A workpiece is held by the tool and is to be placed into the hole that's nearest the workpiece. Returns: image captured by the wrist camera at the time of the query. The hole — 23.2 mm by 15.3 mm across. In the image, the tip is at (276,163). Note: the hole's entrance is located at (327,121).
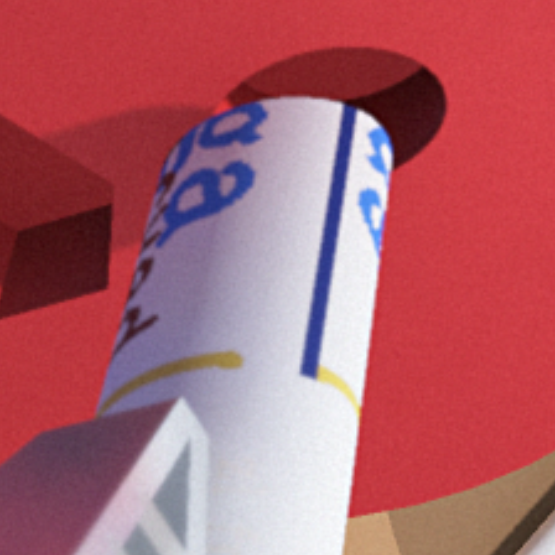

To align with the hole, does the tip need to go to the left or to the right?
Right
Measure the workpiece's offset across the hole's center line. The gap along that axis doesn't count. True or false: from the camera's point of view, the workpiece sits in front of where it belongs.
False
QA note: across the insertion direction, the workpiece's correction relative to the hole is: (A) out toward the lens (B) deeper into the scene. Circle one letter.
A
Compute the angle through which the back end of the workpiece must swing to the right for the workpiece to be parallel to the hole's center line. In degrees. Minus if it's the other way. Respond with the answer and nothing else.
1.7
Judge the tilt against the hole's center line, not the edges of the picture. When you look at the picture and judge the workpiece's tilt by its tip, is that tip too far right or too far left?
The tip is too far right.
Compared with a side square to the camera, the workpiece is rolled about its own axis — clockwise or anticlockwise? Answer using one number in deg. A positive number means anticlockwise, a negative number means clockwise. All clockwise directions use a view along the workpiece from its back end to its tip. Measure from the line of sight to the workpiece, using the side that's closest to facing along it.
32.4
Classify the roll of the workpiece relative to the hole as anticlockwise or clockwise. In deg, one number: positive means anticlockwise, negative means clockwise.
-0.8
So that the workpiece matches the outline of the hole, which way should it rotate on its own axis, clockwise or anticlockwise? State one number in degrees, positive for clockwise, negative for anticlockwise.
-0.8
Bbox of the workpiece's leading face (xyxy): [171, 100, 383, 222]
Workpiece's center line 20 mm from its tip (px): (249,300)
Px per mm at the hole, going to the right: 10.8
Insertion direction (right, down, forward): [-0.01, -0.70, 0.71]
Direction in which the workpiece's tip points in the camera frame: [0.02, -0.69, 0.72]
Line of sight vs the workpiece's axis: 36.1°
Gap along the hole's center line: 4.6 mm
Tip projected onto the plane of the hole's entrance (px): (280,134)
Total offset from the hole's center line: 4.7 mm
